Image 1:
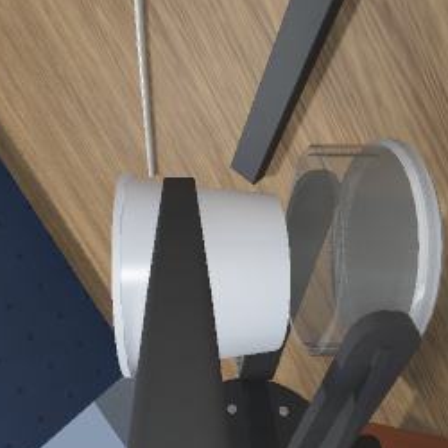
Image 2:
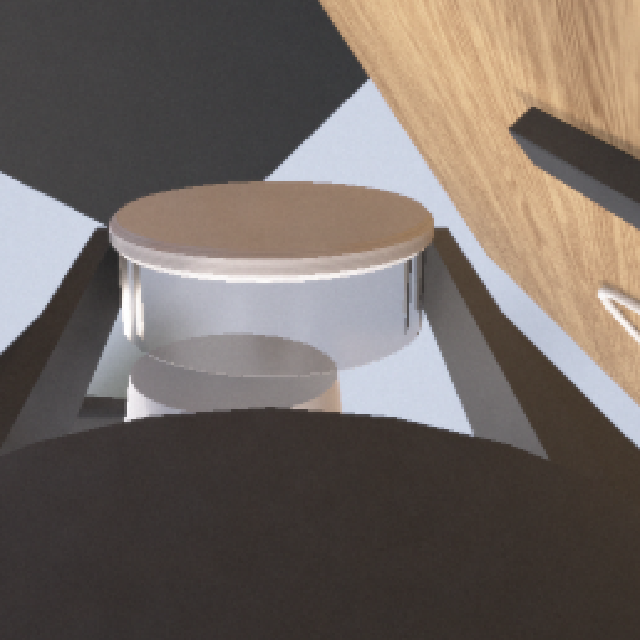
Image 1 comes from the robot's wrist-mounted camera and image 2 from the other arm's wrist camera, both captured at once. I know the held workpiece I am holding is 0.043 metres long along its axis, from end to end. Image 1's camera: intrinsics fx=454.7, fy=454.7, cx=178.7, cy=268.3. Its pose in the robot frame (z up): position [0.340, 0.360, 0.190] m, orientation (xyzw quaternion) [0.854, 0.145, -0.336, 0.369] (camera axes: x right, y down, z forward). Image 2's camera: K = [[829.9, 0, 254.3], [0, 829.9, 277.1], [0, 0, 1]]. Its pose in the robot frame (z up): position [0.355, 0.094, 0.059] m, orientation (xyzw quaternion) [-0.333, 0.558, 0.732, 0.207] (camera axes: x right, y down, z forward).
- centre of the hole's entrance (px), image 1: (305, 251)
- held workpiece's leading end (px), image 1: (271, 272)
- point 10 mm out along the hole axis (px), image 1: (273, 251)
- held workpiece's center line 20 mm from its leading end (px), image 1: (203, 273)
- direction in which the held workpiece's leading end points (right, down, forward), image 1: [1.00, -0.02, 0.00]
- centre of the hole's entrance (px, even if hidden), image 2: (272, 317)
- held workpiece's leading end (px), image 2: (234, 369)
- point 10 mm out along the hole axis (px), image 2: (272, 360)
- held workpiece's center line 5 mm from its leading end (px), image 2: (234, 390)
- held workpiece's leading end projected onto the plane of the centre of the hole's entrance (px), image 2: (232, 319)
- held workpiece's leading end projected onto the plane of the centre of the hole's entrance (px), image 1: (310, 272)
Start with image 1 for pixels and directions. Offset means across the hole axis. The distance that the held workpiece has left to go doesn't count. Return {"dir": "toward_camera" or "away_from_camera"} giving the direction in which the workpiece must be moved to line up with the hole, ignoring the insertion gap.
{"dir": "away_from_camera"}
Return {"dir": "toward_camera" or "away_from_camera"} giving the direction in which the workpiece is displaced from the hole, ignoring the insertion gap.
{"dir": "toward_camera"}
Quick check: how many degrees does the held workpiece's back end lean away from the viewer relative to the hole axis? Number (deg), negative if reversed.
0
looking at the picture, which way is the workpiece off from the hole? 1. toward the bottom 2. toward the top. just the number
1
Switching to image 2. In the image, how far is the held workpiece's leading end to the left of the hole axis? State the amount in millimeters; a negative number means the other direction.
8.5
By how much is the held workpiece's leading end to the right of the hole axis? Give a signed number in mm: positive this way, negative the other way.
-8.5
